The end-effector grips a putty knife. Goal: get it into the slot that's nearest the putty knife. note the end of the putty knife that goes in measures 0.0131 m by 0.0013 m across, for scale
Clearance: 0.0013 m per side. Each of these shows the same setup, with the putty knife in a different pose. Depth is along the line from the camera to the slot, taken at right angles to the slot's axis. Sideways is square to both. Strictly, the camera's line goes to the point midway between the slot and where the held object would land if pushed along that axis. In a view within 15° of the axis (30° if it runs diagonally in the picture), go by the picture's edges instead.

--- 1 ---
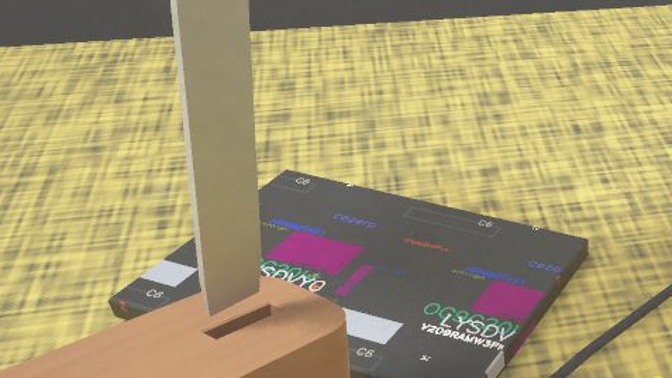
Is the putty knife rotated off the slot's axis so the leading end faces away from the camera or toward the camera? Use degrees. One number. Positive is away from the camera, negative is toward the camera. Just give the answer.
8.5

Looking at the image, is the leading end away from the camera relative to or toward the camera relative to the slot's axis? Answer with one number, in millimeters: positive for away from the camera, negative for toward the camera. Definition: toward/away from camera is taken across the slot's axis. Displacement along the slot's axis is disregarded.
-1.0

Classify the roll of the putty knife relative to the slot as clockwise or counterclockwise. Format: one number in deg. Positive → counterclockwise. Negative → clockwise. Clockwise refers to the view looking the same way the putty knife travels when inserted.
2.7

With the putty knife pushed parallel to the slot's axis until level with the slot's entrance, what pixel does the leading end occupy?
x=236, y=322

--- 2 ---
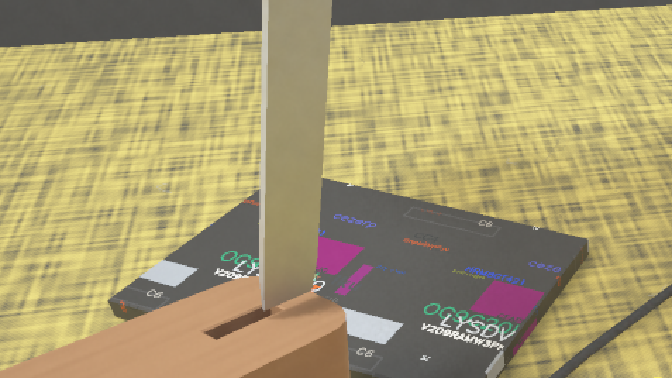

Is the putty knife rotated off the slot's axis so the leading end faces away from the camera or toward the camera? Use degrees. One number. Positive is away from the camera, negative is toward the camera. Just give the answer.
8.0

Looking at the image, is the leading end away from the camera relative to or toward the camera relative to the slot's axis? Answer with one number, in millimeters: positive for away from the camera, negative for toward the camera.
2.5

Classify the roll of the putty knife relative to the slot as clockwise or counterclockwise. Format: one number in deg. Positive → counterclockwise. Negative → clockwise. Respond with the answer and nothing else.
-0.1

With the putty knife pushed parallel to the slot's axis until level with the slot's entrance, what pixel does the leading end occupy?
x=288, y=309

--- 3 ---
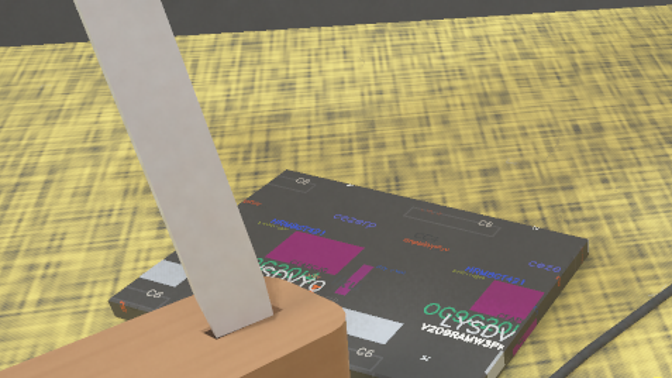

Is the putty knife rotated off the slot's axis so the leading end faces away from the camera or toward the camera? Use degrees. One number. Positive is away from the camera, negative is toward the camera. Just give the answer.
-15.5

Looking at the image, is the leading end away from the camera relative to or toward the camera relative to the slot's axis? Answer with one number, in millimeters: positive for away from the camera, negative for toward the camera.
-3.7

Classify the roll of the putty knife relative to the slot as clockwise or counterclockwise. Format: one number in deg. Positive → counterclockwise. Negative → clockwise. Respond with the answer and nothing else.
-9.5

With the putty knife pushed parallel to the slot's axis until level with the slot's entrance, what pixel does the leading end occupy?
x=245, y=328

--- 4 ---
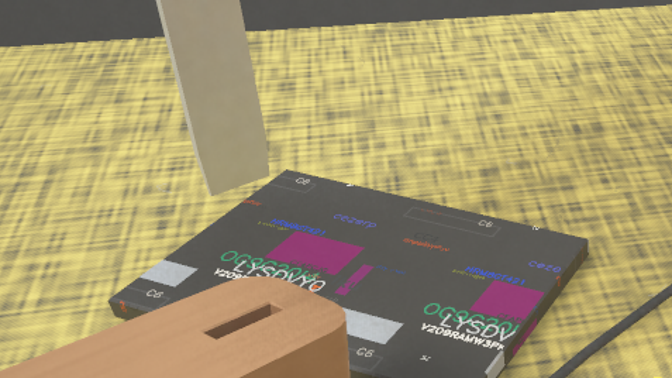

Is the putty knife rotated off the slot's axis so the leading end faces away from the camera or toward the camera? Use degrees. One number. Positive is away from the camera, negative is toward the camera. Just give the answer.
3.5

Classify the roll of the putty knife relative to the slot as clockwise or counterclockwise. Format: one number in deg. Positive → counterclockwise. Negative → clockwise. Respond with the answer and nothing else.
-5.5

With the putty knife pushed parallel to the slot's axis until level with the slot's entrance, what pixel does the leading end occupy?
x=258, y=319

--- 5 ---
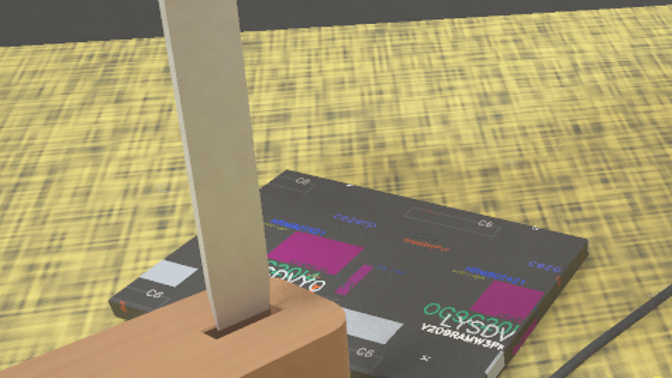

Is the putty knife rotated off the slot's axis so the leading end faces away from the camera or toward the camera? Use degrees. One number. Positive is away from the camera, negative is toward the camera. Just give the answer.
0.0

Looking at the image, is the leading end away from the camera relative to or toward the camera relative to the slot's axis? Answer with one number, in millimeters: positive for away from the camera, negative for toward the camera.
0.0

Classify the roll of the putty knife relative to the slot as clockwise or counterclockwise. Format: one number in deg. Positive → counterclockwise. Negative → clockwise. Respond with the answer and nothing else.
0.0

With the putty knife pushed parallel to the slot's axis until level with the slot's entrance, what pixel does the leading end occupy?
x=244, y=319

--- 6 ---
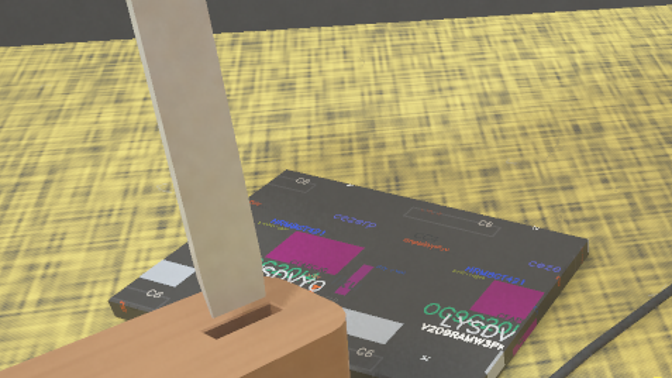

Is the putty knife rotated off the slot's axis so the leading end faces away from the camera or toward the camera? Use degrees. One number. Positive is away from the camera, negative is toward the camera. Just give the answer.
-6.6

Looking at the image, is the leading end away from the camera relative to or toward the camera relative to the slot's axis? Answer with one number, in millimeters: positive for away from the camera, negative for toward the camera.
-2.7

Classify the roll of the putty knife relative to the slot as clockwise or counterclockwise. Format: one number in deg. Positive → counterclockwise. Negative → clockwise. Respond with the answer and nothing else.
0.0

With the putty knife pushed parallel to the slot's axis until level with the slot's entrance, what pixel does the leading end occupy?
x=242, y=326

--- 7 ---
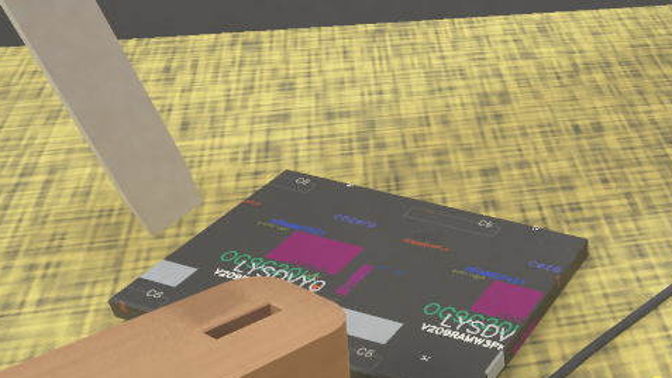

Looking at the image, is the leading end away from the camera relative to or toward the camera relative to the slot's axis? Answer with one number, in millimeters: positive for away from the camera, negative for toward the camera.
-0.7

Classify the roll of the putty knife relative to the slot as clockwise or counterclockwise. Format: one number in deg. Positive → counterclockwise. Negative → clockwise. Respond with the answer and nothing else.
4.6

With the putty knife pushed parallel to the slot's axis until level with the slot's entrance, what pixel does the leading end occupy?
x=196, y=326

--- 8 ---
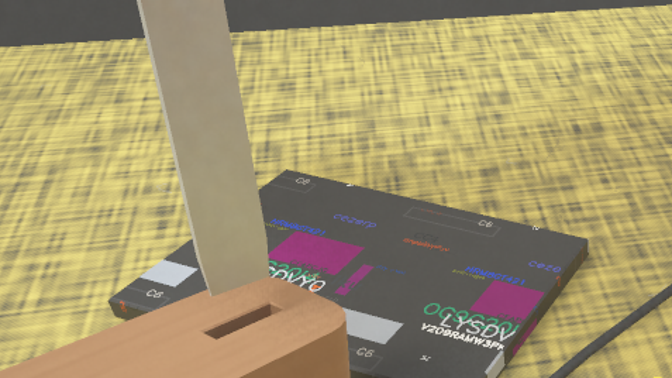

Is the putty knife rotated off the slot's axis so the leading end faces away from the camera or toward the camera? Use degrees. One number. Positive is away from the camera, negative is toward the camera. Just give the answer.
0.7

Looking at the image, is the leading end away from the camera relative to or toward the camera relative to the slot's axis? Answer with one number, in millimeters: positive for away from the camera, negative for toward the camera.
-2.2

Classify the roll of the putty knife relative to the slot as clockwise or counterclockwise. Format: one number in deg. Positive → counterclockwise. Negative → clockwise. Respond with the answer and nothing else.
-8.8

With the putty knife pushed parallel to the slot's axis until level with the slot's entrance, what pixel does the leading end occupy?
x=246, y=324
